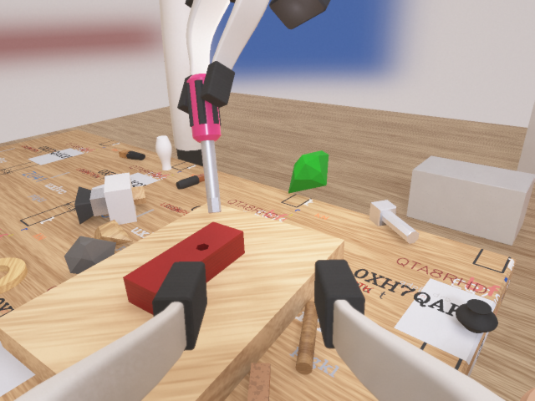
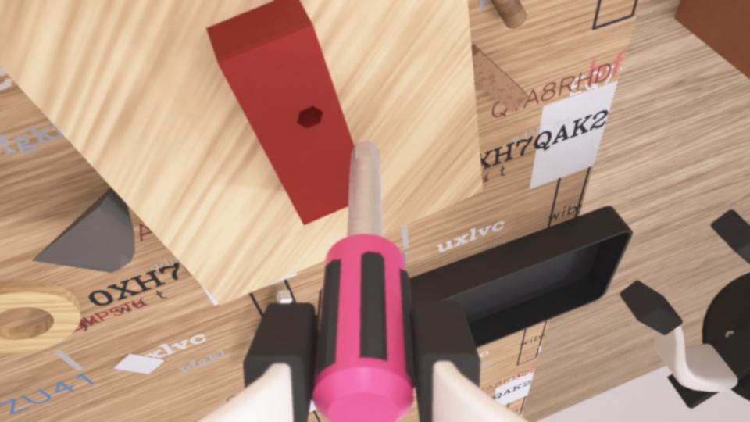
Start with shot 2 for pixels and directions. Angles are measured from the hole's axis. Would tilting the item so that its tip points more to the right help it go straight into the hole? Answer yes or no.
no

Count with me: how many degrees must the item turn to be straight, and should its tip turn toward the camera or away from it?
18 degrees, toward the camera.

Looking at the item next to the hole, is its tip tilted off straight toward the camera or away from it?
Its tip is tilted off away from the camera.

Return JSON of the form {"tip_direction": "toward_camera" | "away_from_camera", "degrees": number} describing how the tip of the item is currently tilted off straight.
{"tip_direction": "away_from_camera", "degrees": 18}

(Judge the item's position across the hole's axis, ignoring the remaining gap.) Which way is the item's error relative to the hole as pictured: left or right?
Right

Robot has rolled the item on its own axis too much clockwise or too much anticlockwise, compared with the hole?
clockwise

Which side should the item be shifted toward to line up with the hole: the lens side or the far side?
the far side

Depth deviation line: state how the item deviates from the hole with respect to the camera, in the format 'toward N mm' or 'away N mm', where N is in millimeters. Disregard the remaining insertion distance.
toward 4 mm

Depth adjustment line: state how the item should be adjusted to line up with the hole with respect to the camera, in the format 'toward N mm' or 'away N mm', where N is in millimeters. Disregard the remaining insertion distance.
away 4 mm
